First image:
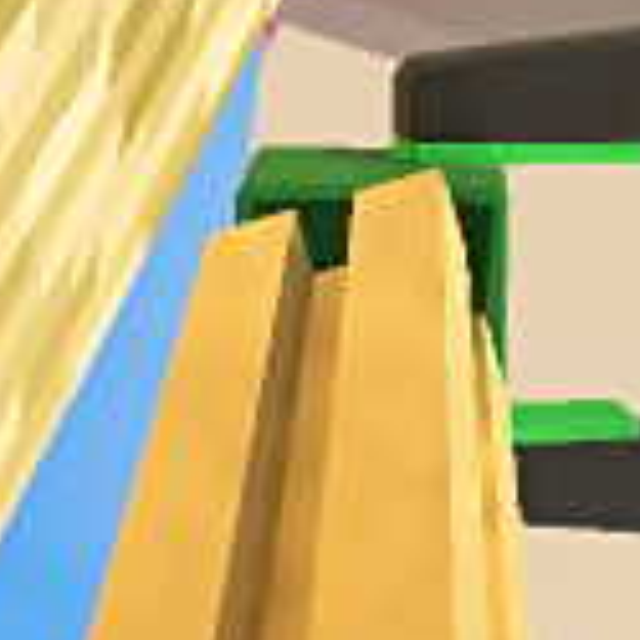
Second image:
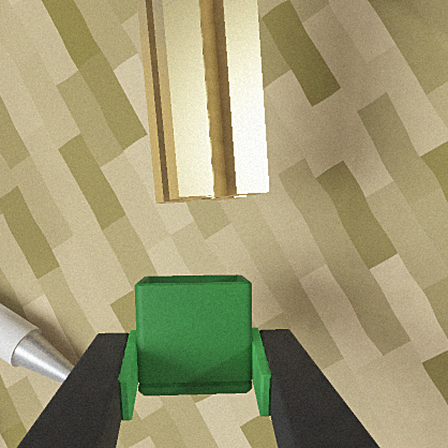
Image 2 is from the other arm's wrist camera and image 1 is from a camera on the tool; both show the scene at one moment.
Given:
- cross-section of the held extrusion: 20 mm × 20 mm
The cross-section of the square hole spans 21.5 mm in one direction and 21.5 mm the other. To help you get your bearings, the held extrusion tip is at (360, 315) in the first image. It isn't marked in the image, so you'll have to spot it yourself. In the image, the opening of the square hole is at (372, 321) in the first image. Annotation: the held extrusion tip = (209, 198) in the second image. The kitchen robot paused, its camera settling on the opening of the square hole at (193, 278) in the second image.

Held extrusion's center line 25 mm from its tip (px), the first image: (353, 401)
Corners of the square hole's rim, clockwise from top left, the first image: (251, 198), (493, 203), (488, 440), (254, 436)
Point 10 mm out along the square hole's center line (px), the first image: (369, 344)
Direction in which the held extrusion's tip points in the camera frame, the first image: [-0.03, -0.44, 0.90]
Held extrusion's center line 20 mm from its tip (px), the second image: (202, 105)
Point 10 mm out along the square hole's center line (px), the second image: (192, 234)
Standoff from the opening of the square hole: 17.9 mm
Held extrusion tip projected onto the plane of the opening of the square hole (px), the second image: (211, 278)
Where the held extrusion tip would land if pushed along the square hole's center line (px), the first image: (365, 276)
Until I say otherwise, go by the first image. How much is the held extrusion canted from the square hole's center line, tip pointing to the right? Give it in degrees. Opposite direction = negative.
0
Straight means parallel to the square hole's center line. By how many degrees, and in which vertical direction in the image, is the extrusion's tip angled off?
4° up
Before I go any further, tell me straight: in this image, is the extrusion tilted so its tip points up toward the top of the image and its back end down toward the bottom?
Yes
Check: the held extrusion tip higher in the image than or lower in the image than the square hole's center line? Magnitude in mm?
Higher, 4.1 mm
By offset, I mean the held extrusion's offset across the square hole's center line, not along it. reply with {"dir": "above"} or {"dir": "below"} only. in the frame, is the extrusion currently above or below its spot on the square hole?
{"dir": "above"}
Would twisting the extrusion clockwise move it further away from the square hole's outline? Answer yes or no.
No
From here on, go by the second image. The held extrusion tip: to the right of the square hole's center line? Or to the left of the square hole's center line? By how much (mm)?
Right, 4.1 mm
